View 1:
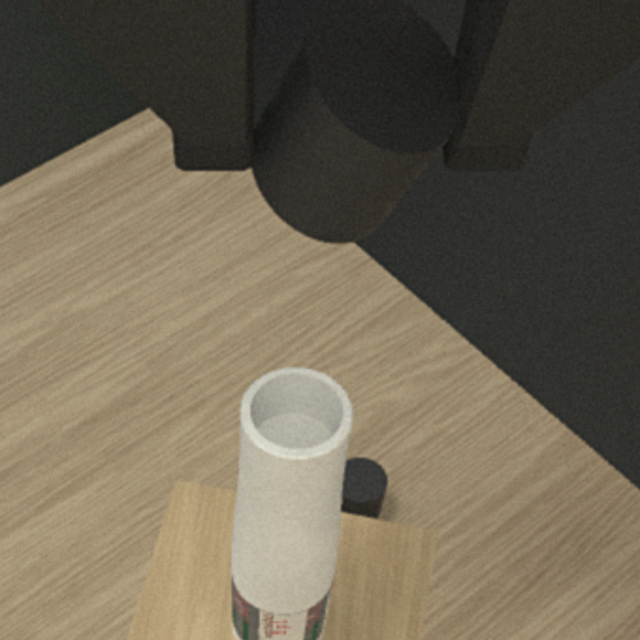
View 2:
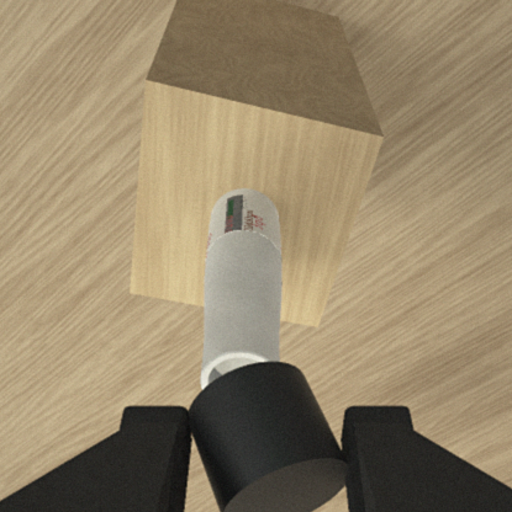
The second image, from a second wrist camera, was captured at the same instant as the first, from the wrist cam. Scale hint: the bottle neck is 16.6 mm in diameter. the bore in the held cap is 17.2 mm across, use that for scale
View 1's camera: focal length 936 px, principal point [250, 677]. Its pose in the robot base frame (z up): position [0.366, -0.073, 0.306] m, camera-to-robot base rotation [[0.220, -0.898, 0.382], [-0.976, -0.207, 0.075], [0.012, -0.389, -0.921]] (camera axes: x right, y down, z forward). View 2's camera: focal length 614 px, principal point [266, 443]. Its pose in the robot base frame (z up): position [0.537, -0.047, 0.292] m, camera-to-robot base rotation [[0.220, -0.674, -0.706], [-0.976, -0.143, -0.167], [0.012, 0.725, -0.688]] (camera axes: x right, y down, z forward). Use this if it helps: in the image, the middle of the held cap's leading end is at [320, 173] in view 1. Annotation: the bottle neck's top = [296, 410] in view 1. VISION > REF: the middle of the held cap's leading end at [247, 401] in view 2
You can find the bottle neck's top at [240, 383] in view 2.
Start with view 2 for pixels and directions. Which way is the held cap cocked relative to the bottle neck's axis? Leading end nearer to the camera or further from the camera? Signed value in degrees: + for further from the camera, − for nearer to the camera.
-13

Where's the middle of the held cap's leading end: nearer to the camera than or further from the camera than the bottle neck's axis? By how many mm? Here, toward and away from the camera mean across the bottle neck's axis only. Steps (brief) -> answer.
View 2: leading end at [247, 401], bottle neck at [240, 383]
View 1: leading end at [320, 173], bottle neck at [296, 410]
Let g be the gap along the axis, d the offset away from view 2's camera, and s the offset to the right in view 2
s ≈ 1.2 mm
In view 2 it looks 2.9 mm out along the axis: 0.66 g + 0.76 d - 0.01 s = 2.9
In view 1 it looks 29.5 mm out along the axis: 0.63 g - 0.78 d + 0.04 s = 29.5
Solving: g = 24.8 mm, d = -17.7 mm
=> 17.7 mm nearer

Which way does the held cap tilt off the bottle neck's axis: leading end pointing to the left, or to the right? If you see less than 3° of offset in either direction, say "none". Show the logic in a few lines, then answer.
Leading end at [247, 401]
10 mm back along its center line: [269, 454]
If it were straight, that would be at [246, 448]
The difference has a component of 23.4 px to the right
At about 6.75 px/mm, that's 23.4 / 6.75 = 3.5 mm
Its rear end leans asin(3.5 / 10) = 20° that way, so its leading end points to the left
=> Left
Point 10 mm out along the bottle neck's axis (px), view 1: [300, 362]
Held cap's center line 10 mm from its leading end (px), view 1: [355, 118]
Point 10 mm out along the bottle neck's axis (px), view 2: [239, 417]
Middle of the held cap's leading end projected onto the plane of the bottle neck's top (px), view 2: [248, 311]
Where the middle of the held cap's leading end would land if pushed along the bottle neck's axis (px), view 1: [307, 317]
